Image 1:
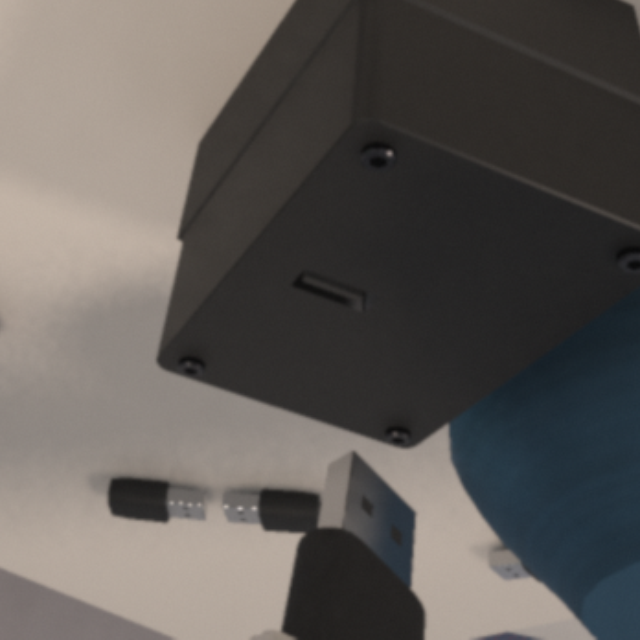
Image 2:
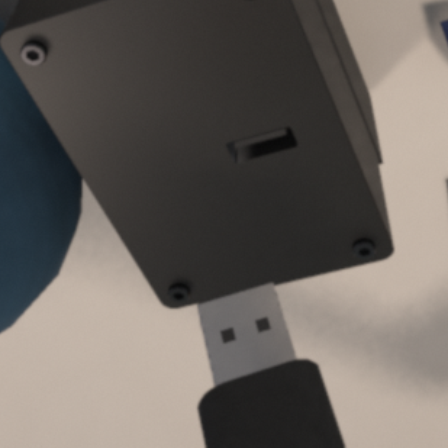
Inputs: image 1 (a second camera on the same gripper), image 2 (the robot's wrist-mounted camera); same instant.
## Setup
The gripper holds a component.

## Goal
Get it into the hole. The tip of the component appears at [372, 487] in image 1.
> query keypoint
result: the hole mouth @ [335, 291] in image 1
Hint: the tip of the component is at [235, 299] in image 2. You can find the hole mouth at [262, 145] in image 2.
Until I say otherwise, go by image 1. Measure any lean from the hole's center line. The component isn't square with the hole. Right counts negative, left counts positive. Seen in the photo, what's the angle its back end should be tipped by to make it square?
-4°

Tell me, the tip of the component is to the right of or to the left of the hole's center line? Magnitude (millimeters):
Right, 6.5 mm

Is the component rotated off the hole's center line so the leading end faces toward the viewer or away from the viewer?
Away

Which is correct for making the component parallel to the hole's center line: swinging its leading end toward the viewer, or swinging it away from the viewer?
Toward

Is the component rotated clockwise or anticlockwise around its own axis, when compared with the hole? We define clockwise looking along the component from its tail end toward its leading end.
Clockwise

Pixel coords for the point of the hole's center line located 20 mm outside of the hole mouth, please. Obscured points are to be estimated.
[324, 428]

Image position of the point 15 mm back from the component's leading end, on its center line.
[358, 603]

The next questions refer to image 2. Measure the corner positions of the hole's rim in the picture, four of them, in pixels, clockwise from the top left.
[224, 143], [290, 125], [299, 146], [234, 163]

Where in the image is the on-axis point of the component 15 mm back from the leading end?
[264, 406]

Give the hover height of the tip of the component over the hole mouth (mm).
26.9 mm

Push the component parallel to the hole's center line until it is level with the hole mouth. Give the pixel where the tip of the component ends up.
[241, 166]

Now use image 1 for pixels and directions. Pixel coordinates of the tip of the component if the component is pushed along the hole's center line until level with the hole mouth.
[379, 292]

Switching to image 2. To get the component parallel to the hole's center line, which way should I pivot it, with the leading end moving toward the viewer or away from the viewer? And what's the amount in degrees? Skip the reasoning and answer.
Away, 10°
